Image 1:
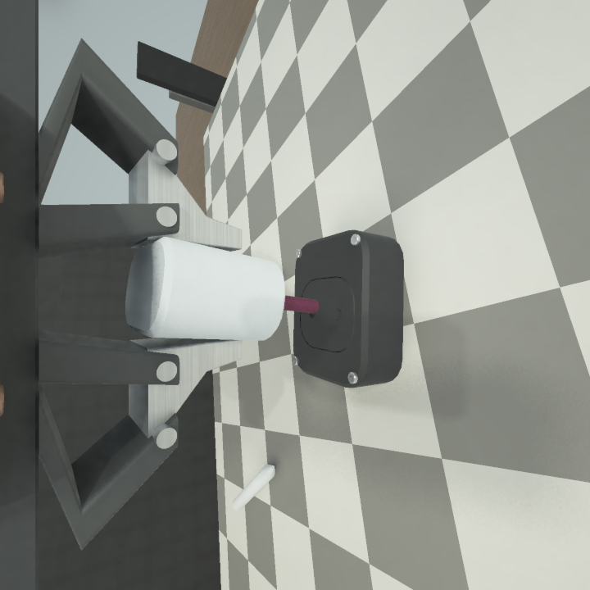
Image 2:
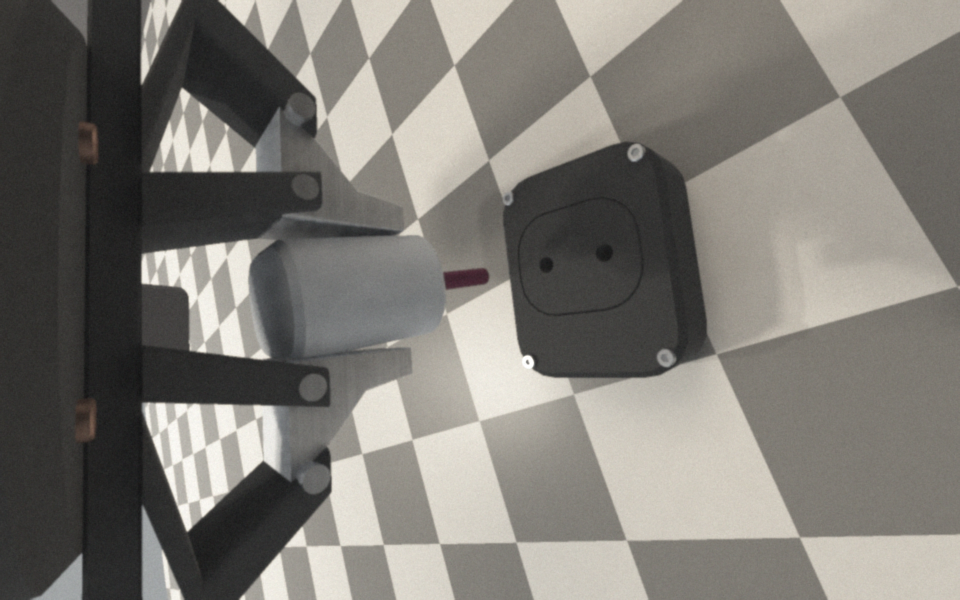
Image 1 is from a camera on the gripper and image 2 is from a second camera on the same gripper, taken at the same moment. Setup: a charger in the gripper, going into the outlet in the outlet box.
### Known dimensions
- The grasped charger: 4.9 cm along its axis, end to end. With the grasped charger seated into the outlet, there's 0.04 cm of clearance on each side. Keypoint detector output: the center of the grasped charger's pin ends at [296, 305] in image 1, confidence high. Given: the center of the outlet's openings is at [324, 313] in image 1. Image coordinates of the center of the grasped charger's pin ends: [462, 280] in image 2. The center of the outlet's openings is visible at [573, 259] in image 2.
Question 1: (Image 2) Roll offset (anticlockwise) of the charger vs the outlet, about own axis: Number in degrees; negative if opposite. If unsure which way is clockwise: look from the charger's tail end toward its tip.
-1
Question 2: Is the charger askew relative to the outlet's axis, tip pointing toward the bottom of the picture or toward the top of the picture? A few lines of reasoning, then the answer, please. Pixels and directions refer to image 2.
Tip at [462, 280]
30 mm back along its center line: [359, 293]
If it were straight, that would be at [367, 281]
The difference has a component of 13.6 px toward the bottom of the picture
At about 4.47 px/mm, that's 13.6 / 4.47 = 3.0 mm
Its tail end leans asin(3.0 / 30) = 6° that way, so its tip points toward the top of the picture
=> Up
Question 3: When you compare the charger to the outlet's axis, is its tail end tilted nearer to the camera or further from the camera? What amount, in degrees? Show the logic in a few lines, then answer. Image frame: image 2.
If it were straight, the charger would be seen about 44° from end-on
It's seen about 52° from end-on
Its tail end leans 52 - 44 = 8° further from the camera, so its tip points nearer to the camera
=> Further, 8 degrees
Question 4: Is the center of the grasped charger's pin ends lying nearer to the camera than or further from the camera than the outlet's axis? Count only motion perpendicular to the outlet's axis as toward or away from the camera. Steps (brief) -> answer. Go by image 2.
Image 2: tip at [462, 280], outlet at [573, 259]
Image 1: tip at [296, 305], outlet at [324, 313]
Let g be the gap along the axis, d the offset away from image 2's camera, and s the offset downward in image 2
s ≈ 6.9 mm
In image 2 it looks 29.2 mm out along the axis: 0.48 g + 0.88 d - 0.05 s = 29.2
In image 1 it looks 9.6 mm out along the axis: 0.8 g - 0.58 d - 0.13 s = 9.6
Solving: g = 26.8 mm, d = 18.9 mm
=> Further
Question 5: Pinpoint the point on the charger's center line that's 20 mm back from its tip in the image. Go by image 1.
[245, 299]
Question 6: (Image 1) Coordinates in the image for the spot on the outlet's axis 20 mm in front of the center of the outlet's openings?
[284, 313]
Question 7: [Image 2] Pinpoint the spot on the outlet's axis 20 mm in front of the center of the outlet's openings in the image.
[535, 256]
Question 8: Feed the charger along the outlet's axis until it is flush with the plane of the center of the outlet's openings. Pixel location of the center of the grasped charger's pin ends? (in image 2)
[519, 280]
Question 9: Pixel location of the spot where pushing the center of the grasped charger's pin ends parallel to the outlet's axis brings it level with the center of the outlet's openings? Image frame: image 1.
[355, 307]
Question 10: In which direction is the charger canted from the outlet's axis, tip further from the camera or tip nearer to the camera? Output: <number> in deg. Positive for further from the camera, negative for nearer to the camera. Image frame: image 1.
9
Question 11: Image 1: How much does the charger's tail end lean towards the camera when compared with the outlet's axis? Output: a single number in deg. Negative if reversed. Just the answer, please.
9
